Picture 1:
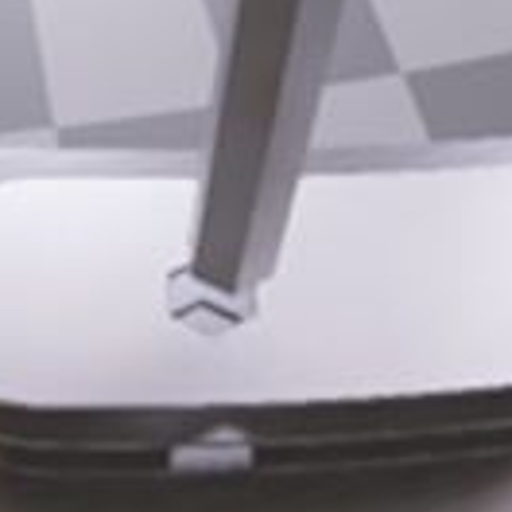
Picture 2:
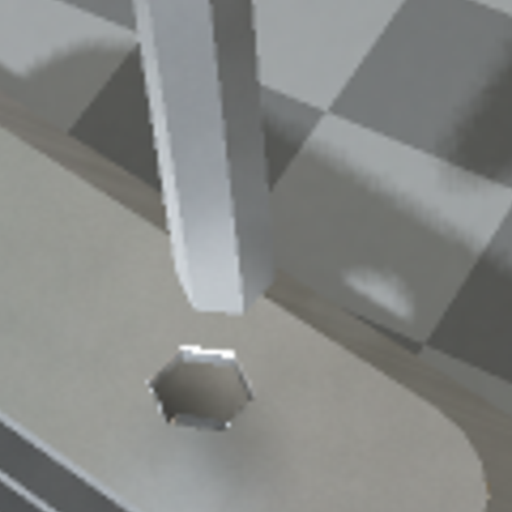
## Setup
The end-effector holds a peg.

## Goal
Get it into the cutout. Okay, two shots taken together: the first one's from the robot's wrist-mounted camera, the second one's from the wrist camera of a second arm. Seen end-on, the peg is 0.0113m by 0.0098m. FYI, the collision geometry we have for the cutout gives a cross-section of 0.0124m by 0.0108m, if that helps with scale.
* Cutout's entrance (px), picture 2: (201, 388)
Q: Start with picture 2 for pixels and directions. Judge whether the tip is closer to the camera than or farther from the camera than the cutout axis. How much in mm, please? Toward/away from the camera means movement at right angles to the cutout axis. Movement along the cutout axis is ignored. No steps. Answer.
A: Farther, 3.5 mm
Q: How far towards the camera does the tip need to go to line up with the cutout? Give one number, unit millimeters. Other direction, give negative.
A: +3.5
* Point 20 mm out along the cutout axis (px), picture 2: (207, 282)
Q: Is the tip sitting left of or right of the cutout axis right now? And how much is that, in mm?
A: Right, 2.0 mm
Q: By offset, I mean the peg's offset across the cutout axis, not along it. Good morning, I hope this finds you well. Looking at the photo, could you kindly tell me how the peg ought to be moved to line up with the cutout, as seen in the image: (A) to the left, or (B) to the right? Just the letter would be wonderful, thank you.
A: A
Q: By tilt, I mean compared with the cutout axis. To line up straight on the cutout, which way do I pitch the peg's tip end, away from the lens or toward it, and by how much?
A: Toward the lens, 4°
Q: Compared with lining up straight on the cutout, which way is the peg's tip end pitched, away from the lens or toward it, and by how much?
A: Away from the lens, 4°
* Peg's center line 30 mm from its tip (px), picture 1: (268, 80)
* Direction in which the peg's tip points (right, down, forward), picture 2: [0.13, 0.43, 0.89]
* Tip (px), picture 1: (229, 257)
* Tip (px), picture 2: (225, 275)
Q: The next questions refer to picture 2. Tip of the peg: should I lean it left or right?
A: Left.
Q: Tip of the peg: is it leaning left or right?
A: Right.
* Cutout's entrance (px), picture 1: (212, 293)
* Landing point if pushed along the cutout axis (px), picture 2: (219, 365)
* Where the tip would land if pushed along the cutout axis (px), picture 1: (217, 321)
